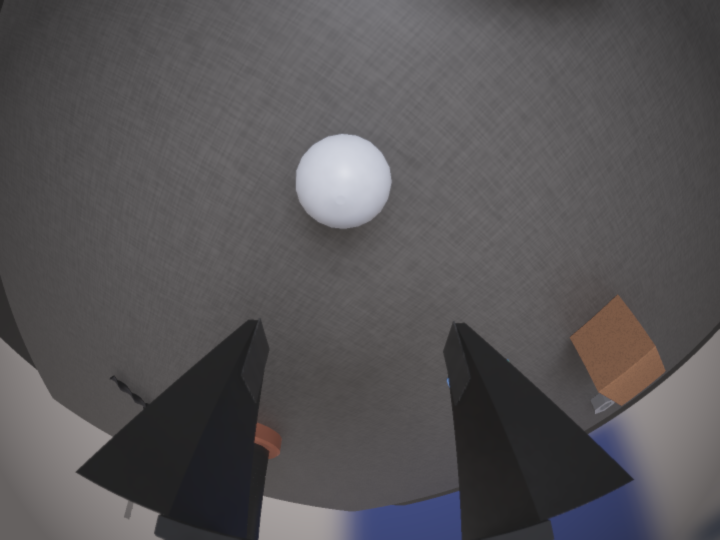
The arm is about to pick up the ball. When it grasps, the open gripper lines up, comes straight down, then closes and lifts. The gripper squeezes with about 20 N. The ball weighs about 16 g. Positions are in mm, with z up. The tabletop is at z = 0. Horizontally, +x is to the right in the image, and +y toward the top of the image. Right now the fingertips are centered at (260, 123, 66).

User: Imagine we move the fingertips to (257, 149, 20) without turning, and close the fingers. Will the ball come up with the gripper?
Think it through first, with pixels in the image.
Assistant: Open fingertips: (275, 206) and (427, 208)
Their height above the table: 20 mm
Way in: clear.
The fingers overlap it by 17 mm from their tips.
Width at the pads: 36 mm
Once gripped, the pads press on it about 15° from head-on.
Weight: about 16 g
Center of mass: (343, 181), 10 mm horizontally from the middle of where it's gripped
The pads can hold that.
Answer: Yes

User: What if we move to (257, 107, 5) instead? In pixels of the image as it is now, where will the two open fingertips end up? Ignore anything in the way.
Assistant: (294, 267) and (412, 269)

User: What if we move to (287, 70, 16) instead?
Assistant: (351, 331) and (456, 330)

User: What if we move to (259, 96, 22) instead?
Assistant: (294, 304) and (417, 306)

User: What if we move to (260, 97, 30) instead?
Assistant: (293, 314) and (422, 316)

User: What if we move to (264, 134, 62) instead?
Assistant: (272, 303) and (463, 305)

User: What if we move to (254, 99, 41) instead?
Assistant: (275, 327) and (412, 330)

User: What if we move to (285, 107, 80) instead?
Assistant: (338, 398) and (508, 390)
